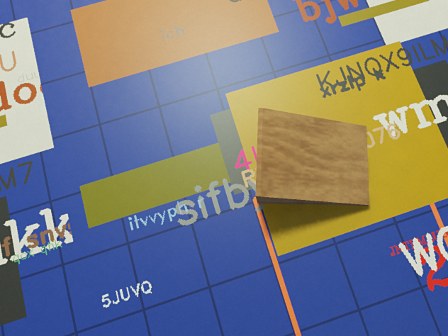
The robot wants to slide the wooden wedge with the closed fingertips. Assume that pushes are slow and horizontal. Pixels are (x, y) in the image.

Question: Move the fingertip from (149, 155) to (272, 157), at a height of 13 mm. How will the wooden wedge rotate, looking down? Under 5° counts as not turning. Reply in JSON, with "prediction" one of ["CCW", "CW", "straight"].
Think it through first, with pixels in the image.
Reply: In the image, it goes mostly right.
The center of mass is at (299, 160).
The push's line passes through the center of mass.
Pushing right, through the center of mass, slides it with almost no turn.
Answer: {"prediction": "straight"}
